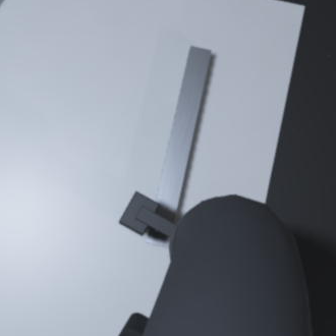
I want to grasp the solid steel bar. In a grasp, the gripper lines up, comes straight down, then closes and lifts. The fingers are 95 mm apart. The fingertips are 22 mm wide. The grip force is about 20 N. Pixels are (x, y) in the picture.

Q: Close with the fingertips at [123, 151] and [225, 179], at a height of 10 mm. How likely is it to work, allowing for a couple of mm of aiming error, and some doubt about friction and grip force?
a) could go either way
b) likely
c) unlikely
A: b
